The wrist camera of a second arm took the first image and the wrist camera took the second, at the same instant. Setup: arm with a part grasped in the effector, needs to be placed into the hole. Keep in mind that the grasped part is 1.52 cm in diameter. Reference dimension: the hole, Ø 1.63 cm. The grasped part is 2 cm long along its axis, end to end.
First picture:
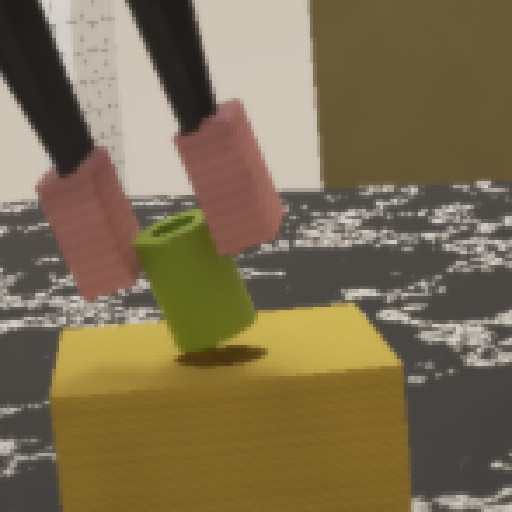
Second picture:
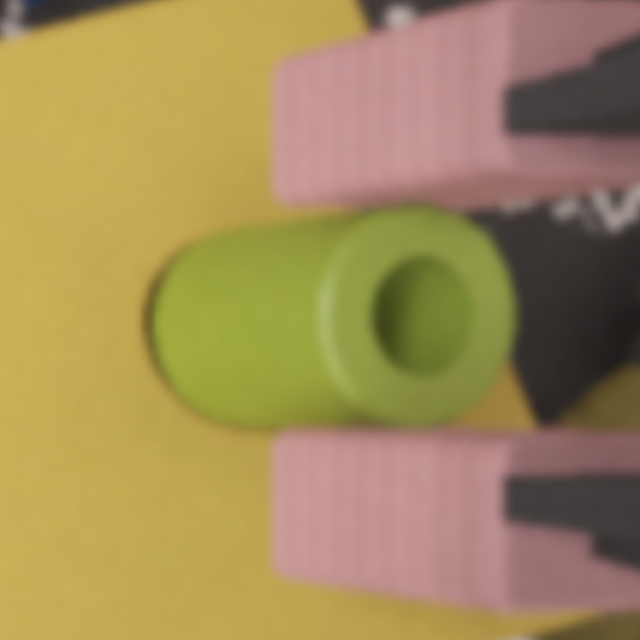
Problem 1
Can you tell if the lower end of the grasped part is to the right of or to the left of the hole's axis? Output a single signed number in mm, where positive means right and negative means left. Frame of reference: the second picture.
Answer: -1.8
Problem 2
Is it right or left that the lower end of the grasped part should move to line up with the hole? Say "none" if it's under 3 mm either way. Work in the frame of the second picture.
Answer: none
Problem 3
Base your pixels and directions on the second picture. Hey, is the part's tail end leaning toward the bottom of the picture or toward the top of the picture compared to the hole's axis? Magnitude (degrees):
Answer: down, 15°
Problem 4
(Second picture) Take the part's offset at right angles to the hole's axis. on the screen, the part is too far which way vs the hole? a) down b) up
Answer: a
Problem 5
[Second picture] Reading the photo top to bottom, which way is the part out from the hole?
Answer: Toward the bottom
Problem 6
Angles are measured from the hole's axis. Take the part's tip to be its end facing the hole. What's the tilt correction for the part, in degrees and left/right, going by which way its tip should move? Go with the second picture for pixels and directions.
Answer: 11° right
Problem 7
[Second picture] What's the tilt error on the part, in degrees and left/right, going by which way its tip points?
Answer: 11° left
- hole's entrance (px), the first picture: (221, 355)
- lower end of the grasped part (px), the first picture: (216, 330)
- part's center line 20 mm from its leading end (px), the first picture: (173, 226)
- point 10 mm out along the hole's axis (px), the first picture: (216, 298)
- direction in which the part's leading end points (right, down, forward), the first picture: [0.34, 0.92, 0.21]
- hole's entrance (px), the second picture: (243, 330)
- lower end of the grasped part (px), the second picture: (242, 326)
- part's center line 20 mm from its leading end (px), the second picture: (420, 316)
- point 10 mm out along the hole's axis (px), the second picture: (299, 290)
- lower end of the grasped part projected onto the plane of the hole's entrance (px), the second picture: (221, 341)
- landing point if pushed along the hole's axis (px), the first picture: (218, 353)
